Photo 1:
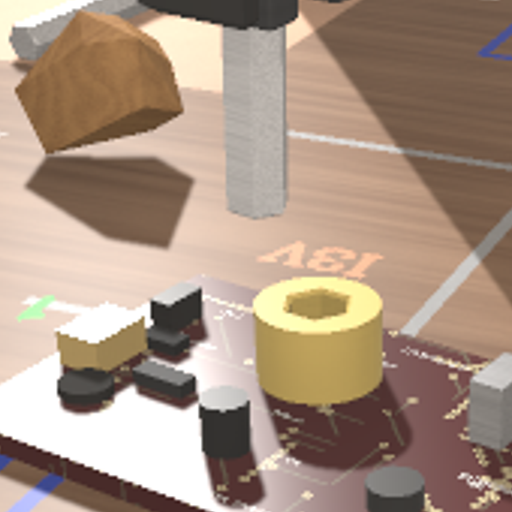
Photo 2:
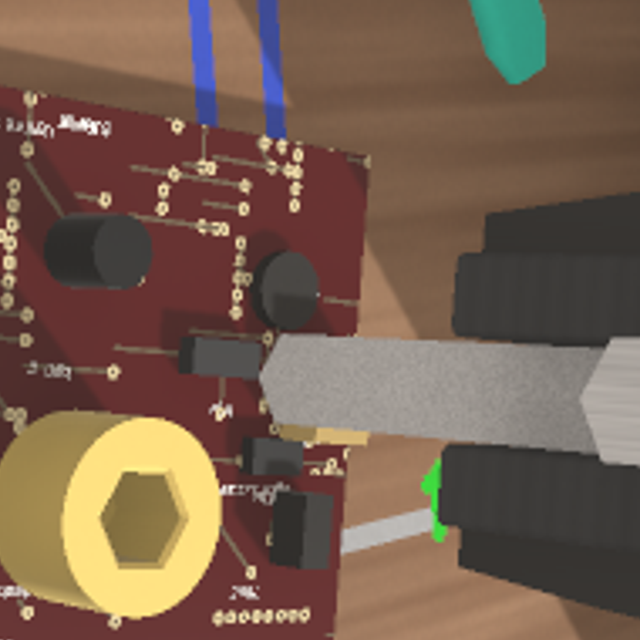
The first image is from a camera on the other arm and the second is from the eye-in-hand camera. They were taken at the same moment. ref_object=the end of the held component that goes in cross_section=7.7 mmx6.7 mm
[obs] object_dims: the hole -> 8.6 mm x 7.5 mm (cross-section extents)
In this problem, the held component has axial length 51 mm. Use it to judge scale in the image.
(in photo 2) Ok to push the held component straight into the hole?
Not yet. Tilt the held component's tail end 2° to the far side, pivoting on its tip. Shift the held component 12 mm toward the bottom of the picture and 1 mm to the far side. Then guide it straight in.
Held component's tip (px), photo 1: [257, 207]
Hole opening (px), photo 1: [317, 303]
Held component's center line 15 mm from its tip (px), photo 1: [255, 84]
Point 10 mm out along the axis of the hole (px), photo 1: [315, 231]
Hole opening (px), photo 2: [144, 518]
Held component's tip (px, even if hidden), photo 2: [293, 379]
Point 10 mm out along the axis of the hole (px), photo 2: [223, 530]
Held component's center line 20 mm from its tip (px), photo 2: [483, 393]
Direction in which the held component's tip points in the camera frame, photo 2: [-0.68, -0.09, 0.73]
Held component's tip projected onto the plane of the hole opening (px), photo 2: [148, 369]
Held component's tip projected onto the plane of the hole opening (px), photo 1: [264, 341]
